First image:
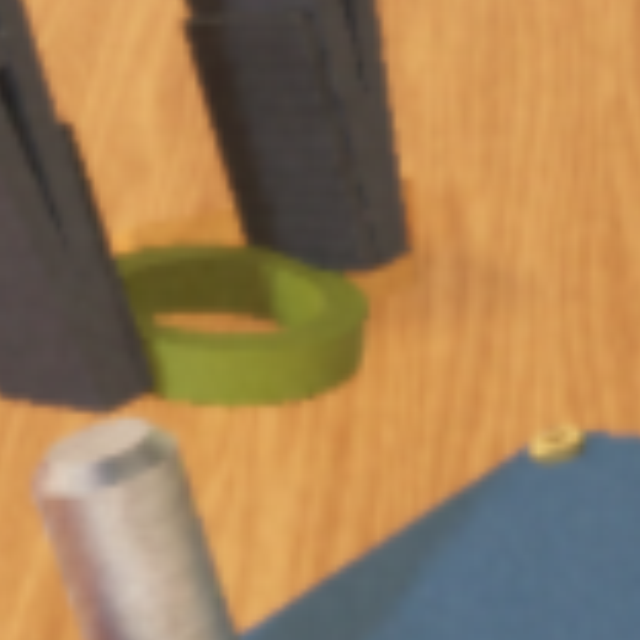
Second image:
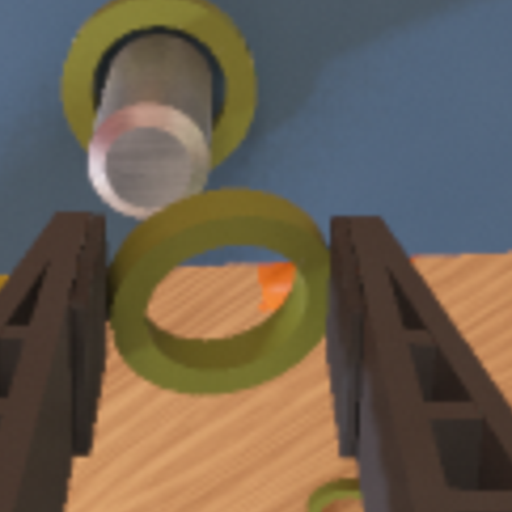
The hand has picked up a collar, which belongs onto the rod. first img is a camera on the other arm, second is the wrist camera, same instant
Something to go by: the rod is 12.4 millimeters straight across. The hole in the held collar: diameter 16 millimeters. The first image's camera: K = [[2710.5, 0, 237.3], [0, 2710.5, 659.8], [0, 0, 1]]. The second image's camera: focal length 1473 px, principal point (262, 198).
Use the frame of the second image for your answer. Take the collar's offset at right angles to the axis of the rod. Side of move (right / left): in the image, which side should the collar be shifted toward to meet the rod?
Left

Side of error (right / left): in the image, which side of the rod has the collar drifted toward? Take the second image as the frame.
Right

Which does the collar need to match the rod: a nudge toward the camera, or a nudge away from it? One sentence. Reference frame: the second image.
It needs a nudge toward the camera.

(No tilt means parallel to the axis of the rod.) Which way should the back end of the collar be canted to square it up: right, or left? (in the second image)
It should be canted left.

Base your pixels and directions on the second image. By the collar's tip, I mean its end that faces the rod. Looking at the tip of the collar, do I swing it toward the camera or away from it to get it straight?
Away

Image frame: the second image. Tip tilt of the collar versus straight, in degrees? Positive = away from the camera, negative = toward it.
-15°
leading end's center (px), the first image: (217, 351)
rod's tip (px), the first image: (97, 442)
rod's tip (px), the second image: (148, 167)
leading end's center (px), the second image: (217, 279)
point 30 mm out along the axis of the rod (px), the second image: (129, 293)
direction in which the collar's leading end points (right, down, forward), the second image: [-0.23, -0.59, 0.77]
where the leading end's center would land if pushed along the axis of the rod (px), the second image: (217, 257)
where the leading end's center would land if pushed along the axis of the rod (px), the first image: (237, 416)

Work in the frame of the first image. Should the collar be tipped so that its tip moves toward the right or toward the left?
Its tip should move toward the right.
